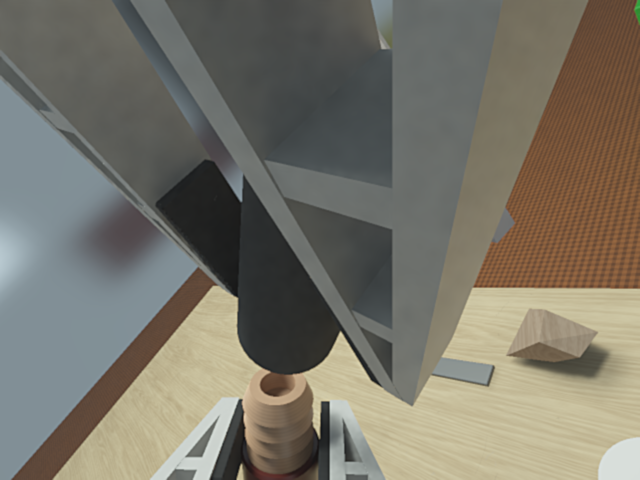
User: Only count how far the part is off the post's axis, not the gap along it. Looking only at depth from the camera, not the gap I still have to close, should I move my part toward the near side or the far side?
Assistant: Toward the far side.
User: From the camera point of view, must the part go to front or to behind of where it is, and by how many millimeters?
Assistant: To behind, 2.8 mm
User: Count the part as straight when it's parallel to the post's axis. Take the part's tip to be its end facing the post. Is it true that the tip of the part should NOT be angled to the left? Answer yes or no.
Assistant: yes
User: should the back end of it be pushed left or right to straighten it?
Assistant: left
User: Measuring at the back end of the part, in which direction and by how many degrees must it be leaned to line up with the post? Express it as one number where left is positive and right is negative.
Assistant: +7°
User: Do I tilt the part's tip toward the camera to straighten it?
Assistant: Yes.
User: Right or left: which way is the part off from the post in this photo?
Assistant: It's off to the right.
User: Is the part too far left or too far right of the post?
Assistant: right
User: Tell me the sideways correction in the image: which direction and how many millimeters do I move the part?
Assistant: Left, 2.4 mm
